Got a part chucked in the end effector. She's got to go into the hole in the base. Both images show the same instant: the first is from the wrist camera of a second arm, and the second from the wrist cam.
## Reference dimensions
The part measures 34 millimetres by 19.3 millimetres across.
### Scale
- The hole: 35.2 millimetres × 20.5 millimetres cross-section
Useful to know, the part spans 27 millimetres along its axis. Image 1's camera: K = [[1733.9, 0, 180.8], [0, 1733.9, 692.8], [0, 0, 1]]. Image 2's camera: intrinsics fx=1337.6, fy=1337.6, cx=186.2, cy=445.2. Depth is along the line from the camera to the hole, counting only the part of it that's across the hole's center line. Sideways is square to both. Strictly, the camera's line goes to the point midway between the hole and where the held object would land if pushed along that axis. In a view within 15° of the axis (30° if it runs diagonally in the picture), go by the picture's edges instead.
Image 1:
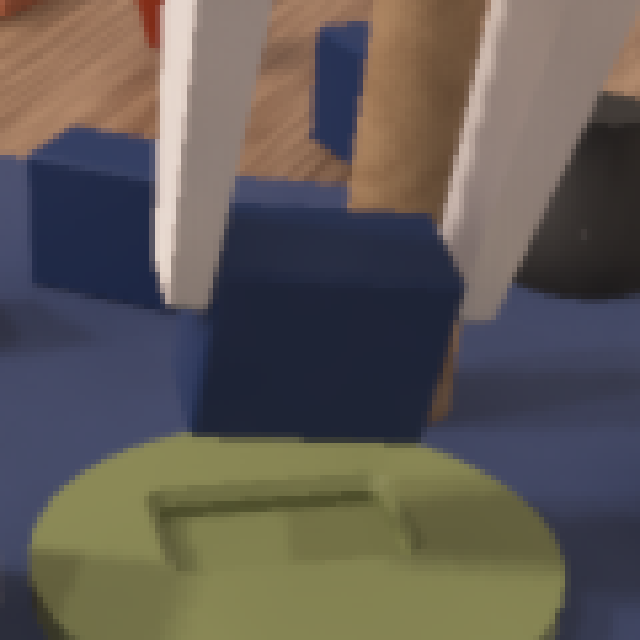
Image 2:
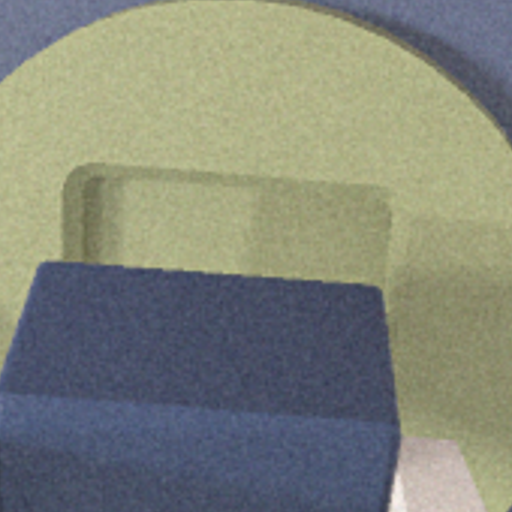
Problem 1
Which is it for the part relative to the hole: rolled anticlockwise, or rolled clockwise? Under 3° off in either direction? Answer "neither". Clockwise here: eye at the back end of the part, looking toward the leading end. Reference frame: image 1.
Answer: neither
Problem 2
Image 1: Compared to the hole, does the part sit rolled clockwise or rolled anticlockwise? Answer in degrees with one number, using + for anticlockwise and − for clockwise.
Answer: -2
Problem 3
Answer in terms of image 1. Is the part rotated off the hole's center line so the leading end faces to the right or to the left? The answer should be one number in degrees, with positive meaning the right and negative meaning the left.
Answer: -8
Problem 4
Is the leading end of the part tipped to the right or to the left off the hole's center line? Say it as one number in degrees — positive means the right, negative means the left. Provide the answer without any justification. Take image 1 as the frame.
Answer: -8
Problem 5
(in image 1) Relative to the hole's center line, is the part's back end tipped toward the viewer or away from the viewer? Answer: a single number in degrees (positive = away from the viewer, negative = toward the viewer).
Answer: -6
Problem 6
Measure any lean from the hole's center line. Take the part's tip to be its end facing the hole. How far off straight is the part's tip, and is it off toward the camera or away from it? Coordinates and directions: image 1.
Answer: 6°, away from the camera
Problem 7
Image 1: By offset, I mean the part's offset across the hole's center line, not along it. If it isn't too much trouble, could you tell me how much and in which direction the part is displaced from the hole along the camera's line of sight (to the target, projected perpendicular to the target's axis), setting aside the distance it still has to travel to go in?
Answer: 1.2 mm toward the camera
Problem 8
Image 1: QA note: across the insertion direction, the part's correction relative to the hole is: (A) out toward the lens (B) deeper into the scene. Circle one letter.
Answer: B
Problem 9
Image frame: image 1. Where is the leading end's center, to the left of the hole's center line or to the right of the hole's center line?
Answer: right
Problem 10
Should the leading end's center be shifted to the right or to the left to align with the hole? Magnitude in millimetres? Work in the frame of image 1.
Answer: left, 0.6 mm
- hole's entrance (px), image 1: (283, 520)
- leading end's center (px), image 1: (294, 405)
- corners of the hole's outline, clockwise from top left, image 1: (156, 495), (377, 477), (415, 546), (180, 566)
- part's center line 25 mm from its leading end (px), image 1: (328, 250)
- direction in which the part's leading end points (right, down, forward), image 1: [-0.14, 0.72, 0.68]
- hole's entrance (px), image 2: (229, 279)
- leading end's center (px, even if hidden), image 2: (205, 353)
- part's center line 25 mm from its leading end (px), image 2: (189, 498)
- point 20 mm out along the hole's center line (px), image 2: (202, 341)
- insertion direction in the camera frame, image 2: [0.16, -0.43, 0.89]
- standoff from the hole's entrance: 19.9 mm
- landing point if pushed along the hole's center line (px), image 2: (230, 290)
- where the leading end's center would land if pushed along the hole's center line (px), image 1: (287, 524)
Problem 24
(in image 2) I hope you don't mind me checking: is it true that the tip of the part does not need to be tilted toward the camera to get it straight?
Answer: Yes
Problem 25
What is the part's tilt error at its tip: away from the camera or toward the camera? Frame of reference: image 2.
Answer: The tip is off by 6° toward the camera.
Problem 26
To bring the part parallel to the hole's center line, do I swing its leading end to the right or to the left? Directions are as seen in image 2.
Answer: right
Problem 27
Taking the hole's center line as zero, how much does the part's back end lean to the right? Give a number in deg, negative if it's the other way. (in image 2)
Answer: +8
